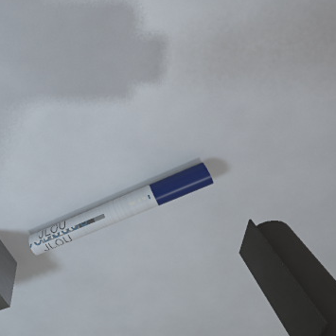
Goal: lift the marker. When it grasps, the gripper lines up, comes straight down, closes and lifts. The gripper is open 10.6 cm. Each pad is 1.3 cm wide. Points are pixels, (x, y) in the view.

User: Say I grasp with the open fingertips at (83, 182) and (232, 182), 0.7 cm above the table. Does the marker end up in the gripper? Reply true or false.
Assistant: true
